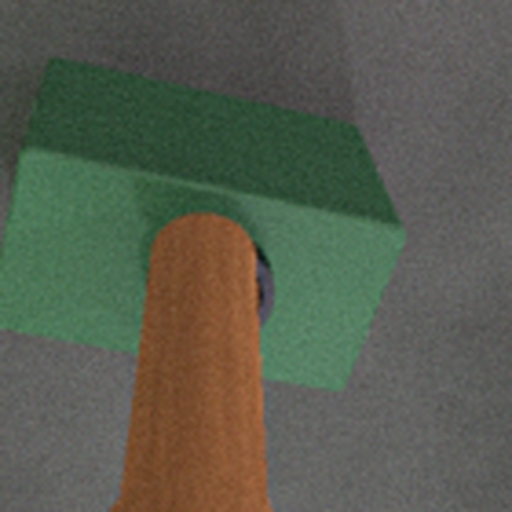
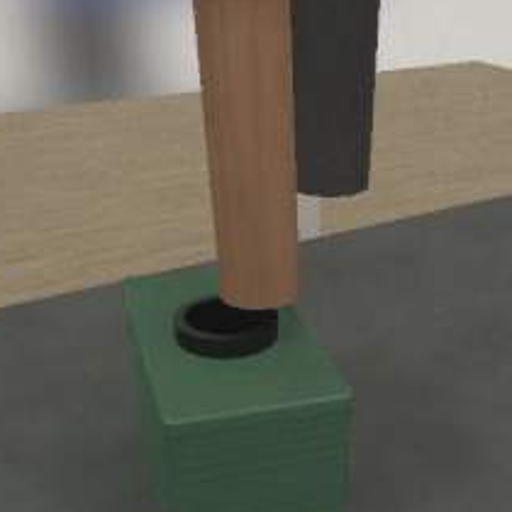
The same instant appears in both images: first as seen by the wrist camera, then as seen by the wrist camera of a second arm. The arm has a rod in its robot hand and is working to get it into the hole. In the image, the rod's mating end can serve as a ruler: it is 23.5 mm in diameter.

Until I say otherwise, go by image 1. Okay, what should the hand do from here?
Tilt the rod's back end 4 degrees right, pivoting on its tip. Move the rod 1.1 mm right and 12.7 mm farther from the camera. Then guide it straight in.

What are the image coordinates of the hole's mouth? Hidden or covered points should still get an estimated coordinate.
(211, 297)

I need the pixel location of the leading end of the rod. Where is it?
(203, 258)

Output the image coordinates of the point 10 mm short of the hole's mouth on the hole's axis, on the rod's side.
(213, 322)

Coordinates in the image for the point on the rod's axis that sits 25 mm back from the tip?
(200, 326)

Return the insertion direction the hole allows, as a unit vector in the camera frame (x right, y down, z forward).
[-0.02, -0.43, 0.90]

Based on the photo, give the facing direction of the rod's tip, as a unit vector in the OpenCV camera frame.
[0.04, -0.44, 0.90]

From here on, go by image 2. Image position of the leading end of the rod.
(260, 293)

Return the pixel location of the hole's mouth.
(225, 315)

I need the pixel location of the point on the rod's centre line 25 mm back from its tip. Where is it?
(254, 208)

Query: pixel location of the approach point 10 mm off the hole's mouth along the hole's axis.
(224, 282)

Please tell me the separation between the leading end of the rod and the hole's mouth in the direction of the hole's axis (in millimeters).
3.1

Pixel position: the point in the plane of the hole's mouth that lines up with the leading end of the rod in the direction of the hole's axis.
(260, 303)

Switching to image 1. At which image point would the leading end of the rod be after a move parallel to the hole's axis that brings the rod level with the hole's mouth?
(202, 251)
